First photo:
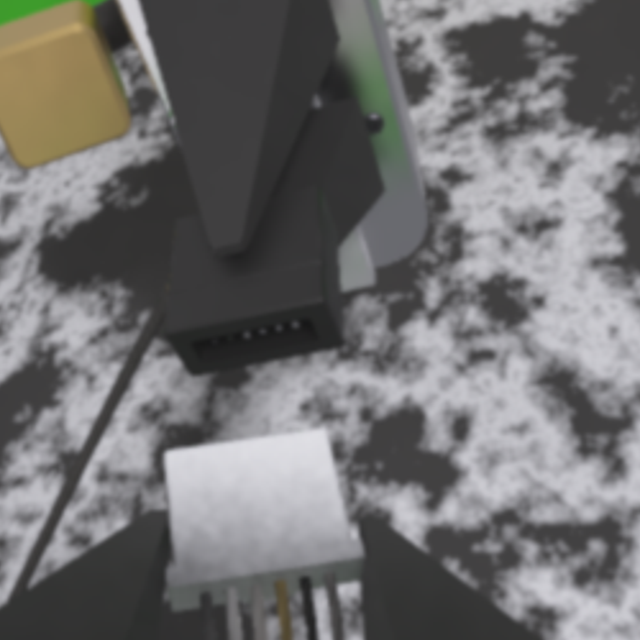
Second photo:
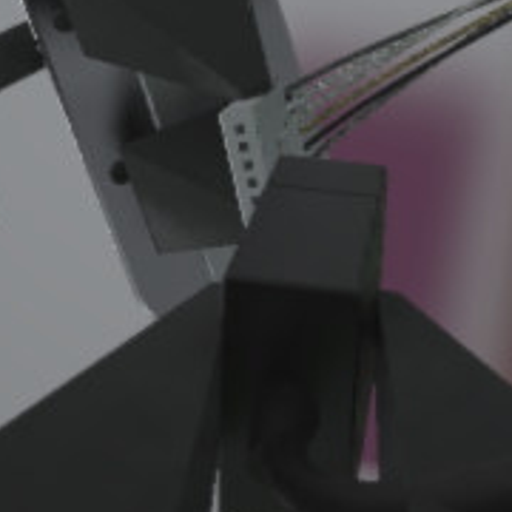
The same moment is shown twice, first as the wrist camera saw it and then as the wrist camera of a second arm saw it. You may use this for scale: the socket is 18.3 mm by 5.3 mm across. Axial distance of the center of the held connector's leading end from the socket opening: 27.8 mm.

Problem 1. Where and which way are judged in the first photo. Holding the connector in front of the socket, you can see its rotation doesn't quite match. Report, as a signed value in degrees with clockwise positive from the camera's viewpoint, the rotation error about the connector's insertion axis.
+17 degrees

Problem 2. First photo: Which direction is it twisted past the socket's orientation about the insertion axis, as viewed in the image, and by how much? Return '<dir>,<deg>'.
clockwise,17

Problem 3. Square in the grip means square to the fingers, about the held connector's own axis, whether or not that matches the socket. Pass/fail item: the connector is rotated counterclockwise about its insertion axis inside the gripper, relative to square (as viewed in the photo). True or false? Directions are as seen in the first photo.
True

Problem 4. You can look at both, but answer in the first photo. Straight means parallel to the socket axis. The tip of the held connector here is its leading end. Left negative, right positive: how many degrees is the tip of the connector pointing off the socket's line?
-9°

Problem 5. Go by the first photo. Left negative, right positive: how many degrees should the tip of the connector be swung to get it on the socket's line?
9°

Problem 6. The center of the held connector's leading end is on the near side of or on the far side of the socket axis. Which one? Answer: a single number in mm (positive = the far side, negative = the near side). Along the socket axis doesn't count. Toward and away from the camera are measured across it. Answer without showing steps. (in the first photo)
-15.1

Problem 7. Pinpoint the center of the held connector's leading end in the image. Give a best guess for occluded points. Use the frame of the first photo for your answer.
x=246, y=450

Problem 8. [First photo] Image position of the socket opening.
x=254, y=341

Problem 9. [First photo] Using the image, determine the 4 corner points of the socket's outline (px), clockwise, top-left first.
x=188, y=342, x=309, y=317, x=320, y=340, x=202, y=363

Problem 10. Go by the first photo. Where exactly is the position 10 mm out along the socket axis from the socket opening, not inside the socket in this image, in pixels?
x=253, y=398

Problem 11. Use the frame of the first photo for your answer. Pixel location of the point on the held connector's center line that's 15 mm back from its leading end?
x=266, y=578

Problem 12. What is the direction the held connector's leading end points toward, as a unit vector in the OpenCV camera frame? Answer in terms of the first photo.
[-0.15, -0.69, 0.71]

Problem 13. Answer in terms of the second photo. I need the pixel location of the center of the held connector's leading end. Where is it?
x=250, y=174

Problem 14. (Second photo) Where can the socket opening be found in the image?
x=327, y=265

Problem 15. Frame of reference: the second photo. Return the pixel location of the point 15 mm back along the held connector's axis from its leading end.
x=276, y=145

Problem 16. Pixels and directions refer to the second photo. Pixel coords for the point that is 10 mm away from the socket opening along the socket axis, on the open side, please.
x=340, y=219

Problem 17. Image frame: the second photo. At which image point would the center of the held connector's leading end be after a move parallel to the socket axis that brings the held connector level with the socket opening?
x=194, y=284

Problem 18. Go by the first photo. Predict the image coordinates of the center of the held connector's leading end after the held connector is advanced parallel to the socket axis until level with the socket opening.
x=250, y=269
